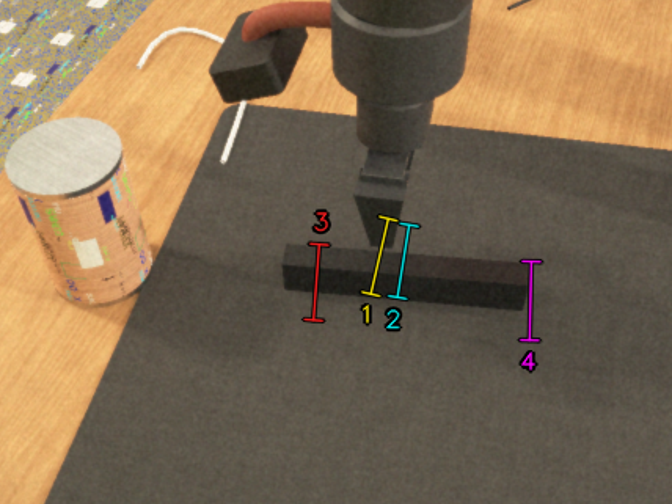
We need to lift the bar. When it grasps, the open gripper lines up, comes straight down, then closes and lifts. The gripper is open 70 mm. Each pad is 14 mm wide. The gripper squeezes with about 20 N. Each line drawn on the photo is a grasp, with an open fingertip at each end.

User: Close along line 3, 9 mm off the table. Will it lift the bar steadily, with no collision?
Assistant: Yes.
